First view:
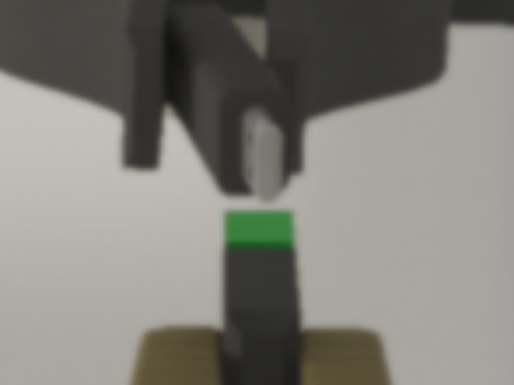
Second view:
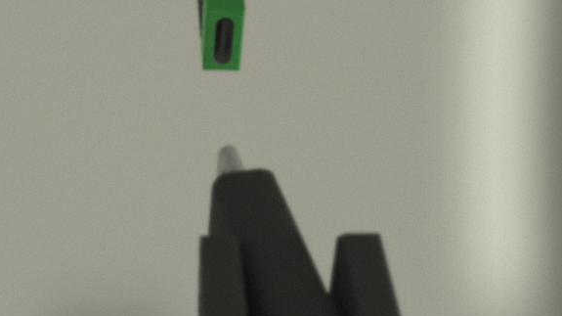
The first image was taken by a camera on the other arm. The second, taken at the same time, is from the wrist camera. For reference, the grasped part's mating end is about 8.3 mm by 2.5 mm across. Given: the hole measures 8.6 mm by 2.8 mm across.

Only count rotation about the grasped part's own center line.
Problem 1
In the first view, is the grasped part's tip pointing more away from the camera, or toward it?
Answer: Toward
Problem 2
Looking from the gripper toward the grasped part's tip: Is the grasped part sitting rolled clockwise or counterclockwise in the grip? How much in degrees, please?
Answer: Clockwise, 2°
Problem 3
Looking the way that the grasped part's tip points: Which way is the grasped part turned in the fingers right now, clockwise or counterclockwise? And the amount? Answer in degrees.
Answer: Clockwise, 2°
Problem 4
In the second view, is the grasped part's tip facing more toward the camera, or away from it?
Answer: Away
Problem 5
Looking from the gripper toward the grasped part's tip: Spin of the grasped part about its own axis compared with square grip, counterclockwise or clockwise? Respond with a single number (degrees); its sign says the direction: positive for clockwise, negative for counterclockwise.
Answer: 2
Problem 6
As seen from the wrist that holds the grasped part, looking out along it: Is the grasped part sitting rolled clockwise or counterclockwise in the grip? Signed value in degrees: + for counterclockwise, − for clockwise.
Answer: -2
